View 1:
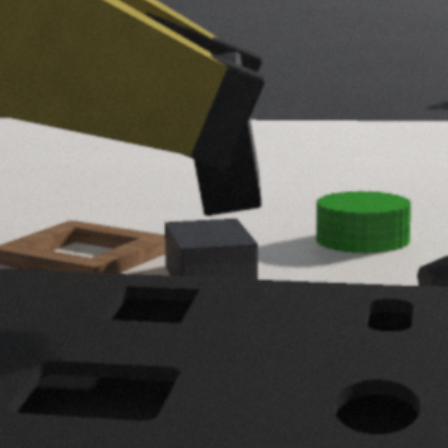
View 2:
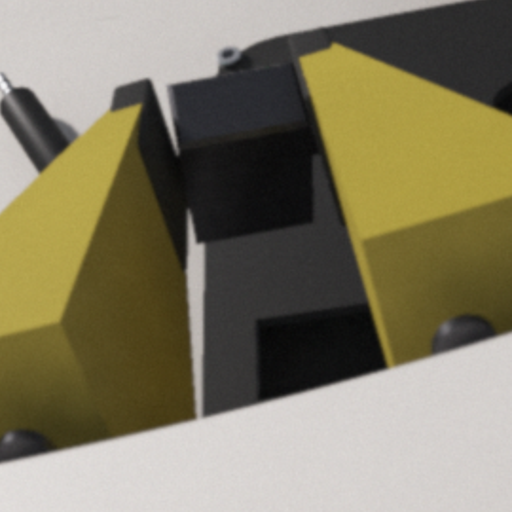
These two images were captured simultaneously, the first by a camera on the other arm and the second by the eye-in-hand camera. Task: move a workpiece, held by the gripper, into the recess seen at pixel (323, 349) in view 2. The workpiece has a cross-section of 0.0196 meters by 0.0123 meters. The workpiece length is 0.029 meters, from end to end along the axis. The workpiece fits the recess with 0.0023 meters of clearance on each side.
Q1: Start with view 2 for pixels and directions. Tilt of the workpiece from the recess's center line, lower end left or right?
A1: Left

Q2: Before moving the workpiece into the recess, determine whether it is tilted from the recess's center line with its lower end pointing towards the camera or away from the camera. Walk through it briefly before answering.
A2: If it were straight, the workpiece would be seen about 41° from end-on
It's seen about 32° from end-on
Its tail end leans 41 - 32 = 9° towards the camera, so its lower end points away from the camera
Answer: Away

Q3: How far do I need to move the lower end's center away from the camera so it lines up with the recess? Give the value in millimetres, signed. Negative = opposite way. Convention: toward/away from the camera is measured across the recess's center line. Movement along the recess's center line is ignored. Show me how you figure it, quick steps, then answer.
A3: View 2: lower end at (248, 205), recess at (323, 349)
View 1: lower end at (233, 196), recess at (152, 303)
Let g be the gap along the axis, d the offset away from view 2's camera, and s the offset to the right in view 2
s ≈ -3.7 mm
In view 2 it looks 26.9 mm out along the axis: 0.53 g + 0.85 d + 0.02 s = 26.9
In view 1 it looks 22.6 mm out along the axis: 0.95 g + 0.01 d - 0.3 s = 22.6
Solving: g = 22.4 mm, d = 17.7 mm
Answer: -17.7

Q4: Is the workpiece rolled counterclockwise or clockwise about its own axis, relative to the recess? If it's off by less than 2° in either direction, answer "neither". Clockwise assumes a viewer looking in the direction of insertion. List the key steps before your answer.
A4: Across its lower end, its midline runs from (195, 215) to (301, 195)
Matched to the recess, that would run from (195, 208) to (302, 202)
So it's rolled about 8° counterclockwise
Answer: Counterclockwise
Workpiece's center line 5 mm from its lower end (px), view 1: (229, 174)
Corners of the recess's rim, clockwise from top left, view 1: (126, 285), (200, 289), (180, 323), (101, 319)
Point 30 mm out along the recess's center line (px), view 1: (149, 167)
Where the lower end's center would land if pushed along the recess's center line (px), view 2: (276, 280)
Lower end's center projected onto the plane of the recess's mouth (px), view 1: (233, 296)
